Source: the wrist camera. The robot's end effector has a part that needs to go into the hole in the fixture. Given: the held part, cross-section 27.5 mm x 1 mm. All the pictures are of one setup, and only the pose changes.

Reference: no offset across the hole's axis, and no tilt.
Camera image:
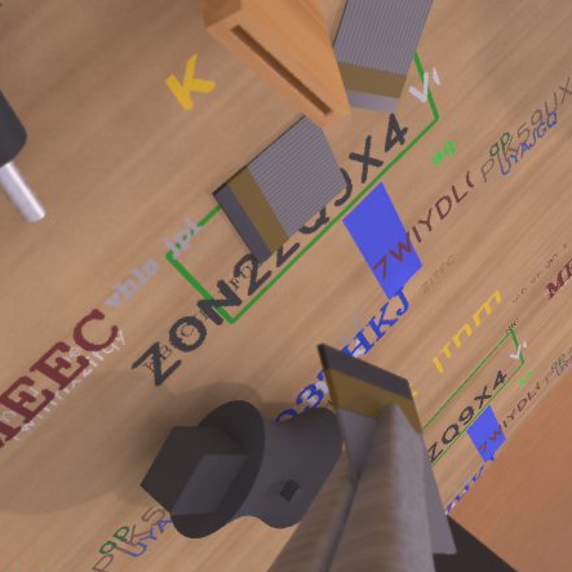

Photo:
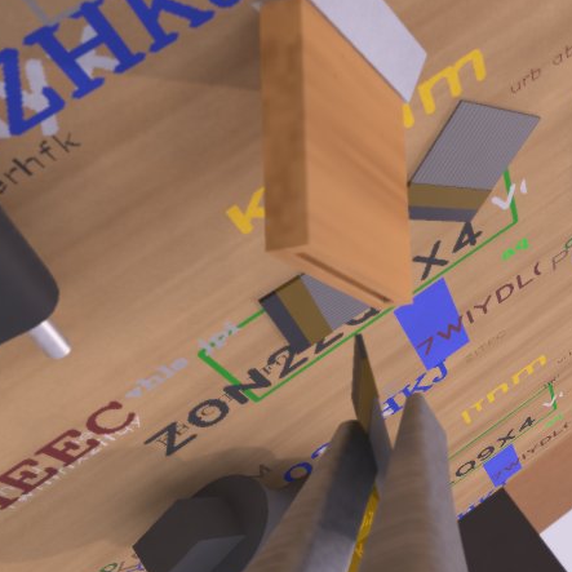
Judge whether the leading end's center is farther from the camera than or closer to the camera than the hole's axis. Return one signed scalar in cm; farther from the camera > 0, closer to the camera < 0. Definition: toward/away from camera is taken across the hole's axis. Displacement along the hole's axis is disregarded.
0.3

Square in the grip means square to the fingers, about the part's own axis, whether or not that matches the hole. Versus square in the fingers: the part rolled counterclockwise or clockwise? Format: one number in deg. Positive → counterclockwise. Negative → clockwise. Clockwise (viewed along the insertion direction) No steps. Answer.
-31

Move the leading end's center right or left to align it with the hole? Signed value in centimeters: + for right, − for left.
-0.1

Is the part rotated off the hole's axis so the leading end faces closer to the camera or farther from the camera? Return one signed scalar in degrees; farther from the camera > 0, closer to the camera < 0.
9

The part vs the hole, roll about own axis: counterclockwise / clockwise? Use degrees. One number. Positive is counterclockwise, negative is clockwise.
-31

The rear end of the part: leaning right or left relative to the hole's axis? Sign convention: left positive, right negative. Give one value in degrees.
-12

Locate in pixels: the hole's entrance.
(347, 280)

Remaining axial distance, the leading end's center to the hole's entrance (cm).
1.4 cm

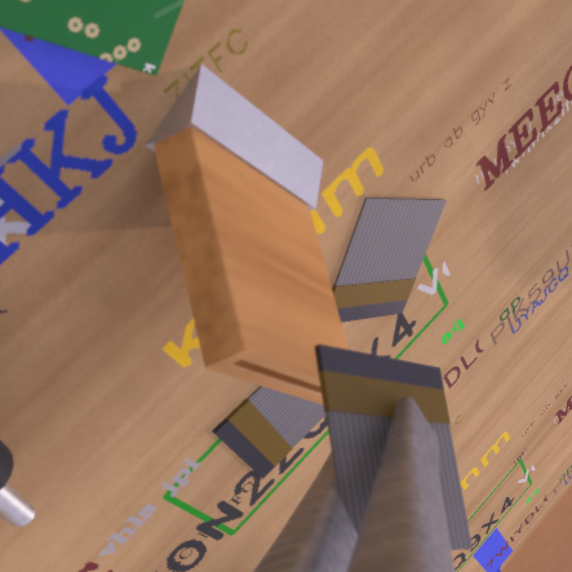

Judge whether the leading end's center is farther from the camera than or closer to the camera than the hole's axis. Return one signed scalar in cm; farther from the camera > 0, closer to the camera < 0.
-0.7

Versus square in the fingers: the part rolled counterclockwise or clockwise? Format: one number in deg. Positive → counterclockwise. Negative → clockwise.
15

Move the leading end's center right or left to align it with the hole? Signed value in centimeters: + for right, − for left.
-1.5

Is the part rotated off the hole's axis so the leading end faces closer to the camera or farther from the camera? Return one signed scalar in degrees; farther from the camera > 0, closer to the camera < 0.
-3

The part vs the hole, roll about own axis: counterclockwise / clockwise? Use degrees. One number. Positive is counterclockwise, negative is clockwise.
15

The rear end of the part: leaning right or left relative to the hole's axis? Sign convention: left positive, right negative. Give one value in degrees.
6

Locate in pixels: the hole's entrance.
(290, 381)

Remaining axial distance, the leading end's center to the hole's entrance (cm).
0.2 cm

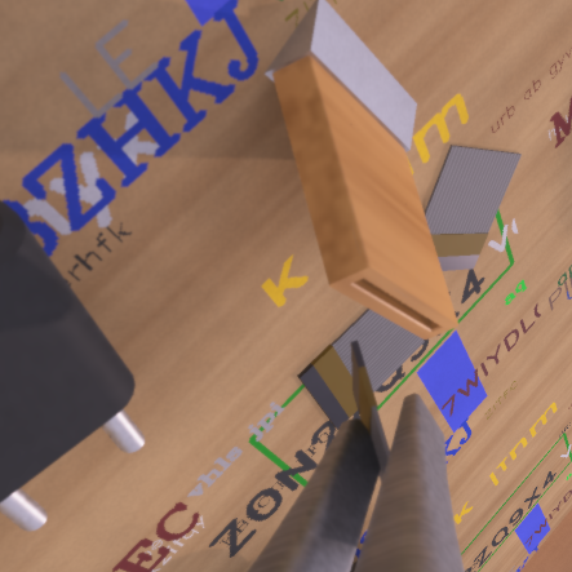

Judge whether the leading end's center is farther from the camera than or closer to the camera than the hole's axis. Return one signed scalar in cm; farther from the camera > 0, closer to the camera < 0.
-0.3

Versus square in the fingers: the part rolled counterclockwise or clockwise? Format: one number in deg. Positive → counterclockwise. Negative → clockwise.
-28

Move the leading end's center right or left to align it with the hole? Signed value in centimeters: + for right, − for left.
1.0

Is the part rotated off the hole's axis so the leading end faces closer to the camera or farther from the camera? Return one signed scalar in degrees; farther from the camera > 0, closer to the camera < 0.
-4

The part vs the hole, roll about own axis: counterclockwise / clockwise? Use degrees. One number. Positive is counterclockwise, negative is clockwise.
-28

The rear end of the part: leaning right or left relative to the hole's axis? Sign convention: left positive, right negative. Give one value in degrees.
-1

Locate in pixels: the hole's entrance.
(400, 307)

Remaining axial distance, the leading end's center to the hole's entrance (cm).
0.9 cm

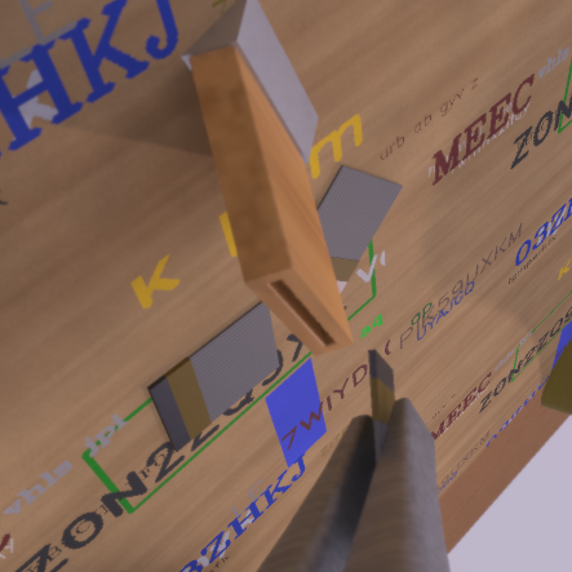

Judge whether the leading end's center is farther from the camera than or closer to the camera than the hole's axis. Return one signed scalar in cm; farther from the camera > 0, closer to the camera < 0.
-0.2

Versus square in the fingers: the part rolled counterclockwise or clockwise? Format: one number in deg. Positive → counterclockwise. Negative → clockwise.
-19

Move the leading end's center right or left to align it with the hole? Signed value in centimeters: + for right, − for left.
-0.9

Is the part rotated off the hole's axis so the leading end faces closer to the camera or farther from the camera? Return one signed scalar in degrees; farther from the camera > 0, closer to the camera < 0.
-14

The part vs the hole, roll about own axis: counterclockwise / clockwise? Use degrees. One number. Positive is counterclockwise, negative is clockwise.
-5

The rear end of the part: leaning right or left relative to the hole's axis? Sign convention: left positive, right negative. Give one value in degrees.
12

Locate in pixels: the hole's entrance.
(305, 316)

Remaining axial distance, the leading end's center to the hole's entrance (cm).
1.1 cm

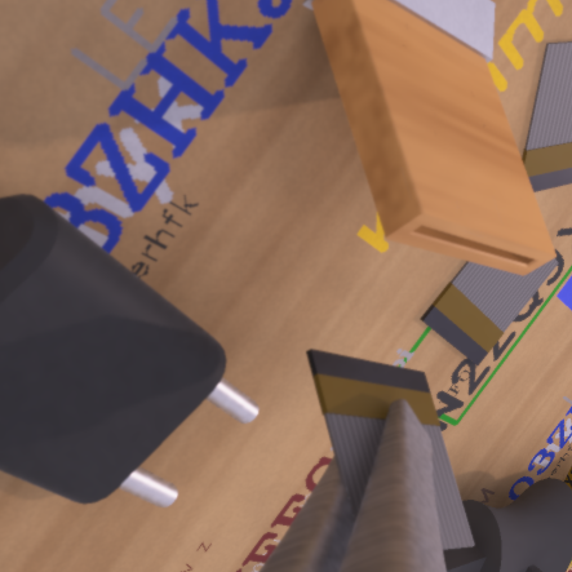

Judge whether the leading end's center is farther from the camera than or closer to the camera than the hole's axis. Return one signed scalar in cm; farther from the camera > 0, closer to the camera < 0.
1.4

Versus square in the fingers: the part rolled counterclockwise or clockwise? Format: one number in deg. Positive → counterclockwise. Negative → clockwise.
12

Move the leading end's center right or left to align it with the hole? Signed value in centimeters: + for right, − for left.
2.1

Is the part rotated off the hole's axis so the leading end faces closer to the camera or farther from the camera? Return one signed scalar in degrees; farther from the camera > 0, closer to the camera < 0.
2

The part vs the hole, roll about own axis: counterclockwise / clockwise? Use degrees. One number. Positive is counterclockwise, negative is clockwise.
-5

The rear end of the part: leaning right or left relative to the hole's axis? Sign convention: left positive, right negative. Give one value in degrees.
1

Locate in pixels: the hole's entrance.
(479, 248)

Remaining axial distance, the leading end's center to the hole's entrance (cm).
0.7 cm

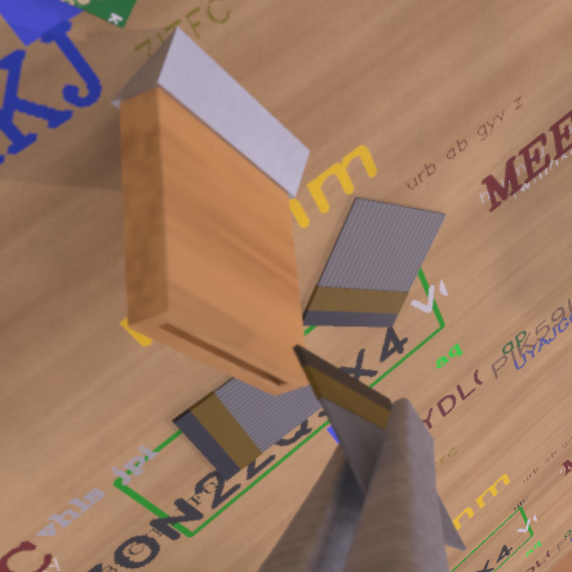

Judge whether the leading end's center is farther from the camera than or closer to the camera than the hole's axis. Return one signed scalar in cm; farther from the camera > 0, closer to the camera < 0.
0.3

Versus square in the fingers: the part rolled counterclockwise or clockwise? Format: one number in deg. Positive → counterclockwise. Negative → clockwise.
0

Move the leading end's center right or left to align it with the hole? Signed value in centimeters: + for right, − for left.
-1.7

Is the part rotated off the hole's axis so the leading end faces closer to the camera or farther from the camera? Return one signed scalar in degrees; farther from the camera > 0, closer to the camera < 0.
11

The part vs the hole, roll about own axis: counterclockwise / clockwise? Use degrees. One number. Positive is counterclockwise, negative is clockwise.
0

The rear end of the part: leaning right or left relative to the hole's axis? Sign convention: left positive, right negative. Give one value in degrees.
-15

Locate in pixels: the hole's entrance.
(228, 358)

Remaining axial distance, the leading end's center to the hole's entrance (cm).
0.3 cm

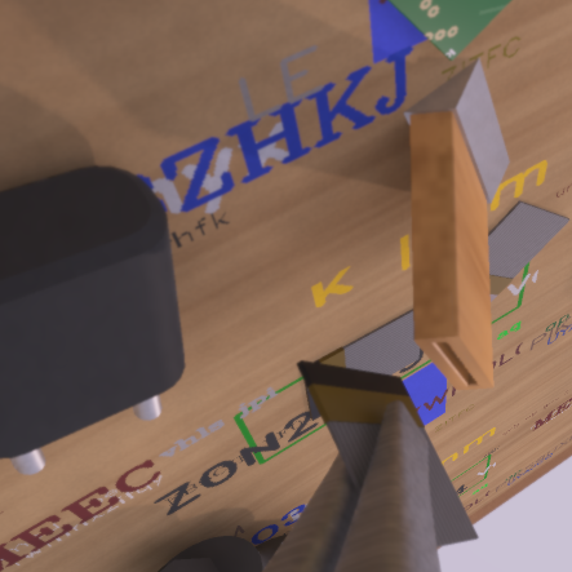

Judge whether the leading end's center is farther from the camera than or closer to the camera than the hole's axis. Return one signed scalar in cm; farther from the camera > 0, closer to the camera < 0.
-0.8

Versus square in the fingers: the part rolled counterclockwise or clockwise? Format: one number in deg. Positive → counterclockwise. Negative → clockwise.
6

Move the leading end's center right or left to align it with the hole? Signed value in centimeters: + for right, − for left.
1.7

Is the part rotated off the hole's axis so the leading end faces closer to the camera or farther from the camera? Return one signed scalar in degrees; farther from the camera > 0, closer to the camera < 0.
6

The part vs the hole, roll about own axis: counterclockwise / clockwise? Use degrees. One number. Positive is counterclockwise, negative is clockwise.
17

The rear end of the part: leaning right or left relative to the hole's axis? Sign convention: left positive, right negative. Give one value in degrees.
-24

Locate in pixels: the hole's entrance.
(458, 366)

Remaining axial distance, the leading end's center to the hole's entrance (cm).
0.3 cm
